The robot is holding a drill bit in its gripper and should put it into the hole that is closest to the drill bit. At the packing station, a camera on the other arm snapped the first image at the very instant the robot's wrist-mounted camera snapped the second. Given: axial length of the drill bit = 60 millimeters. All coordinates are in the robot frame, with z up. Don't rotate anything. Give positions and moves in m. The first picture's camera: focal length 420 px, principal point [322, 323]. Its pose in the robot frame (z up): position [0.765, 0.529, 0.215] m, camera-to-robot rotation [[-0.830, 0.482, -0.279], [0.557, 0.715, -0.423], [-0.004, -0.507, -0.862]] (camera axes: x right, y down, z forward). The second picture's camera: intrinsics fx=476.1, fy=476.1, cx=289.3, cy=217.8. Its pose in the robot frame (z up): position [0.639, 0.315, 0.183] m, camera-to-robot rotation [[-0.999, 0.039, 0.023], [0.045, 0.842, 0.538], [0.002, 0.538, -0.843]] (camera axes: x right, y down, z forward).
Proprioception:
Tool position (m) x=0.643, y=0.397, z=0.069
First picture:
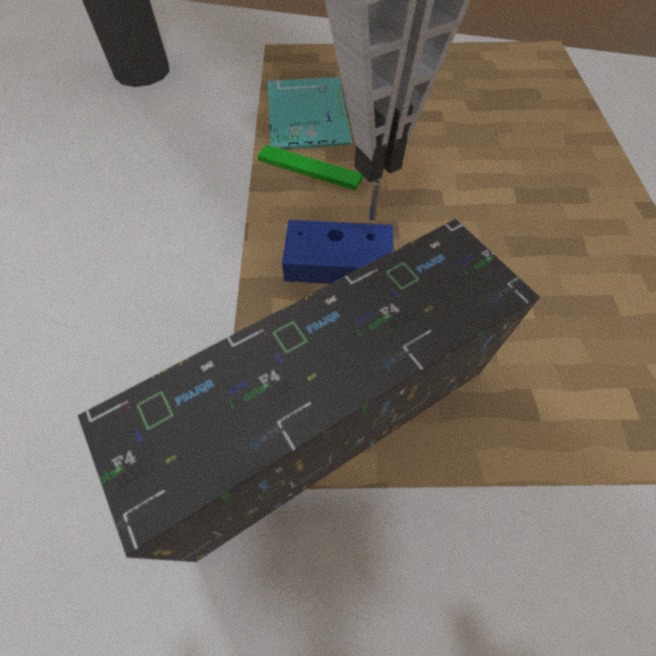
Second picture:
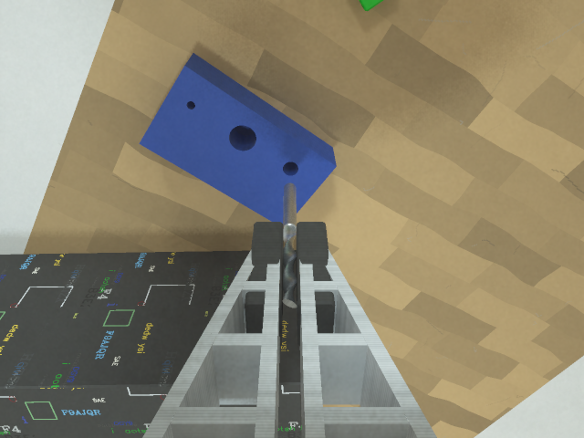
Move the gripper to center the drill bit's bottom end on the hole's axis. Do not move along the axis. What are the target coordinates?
x=0.643, y=0.397, z=0.069
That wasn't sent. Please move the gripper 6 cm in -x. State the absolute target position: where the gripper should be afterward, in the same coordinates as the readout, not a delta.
x=0.583, y=0.397, z=0.069
